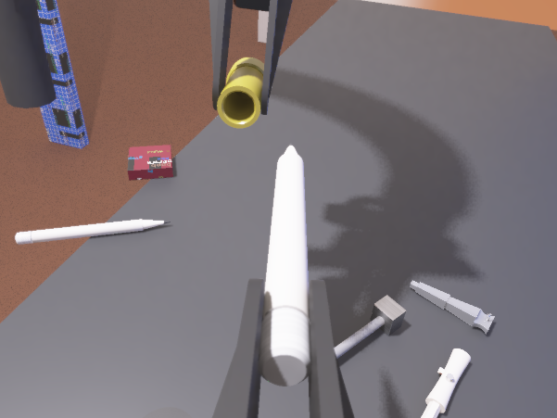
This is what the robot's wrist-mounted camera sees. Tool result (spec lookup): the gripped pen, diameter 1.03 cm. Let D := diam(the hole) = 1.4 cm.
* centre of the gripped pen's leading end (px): [291, 144]
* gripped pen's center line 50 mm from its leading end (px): [289, 193]
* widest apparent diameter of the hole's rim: 32 px
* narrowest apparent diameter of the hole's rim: 30 px
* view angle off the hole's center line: 18°
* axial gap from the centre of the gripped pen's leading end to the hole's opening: 10.6 mm
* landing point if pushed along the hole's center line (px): [291, 136]
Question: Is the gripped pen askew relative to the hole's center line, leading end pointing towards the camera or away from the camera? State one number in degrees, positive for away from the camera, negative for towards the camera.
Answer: 1
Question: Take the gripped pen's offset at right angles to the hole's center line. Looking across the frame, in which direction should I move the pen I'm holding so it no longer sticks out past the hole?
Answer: To the left.
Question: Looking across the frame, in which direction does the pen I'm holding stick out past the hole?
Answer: To the right.
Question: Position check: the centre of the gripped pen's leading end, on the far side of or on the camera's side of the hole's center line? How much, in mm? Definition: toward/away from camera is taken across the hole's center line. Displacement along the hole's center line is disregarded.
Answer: far side, 8.6 mm
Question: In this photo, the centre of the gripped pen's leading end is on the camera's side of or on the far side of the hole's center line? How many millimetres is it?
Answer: far side, 8.6 mm
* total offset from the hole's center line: 27.0 mm
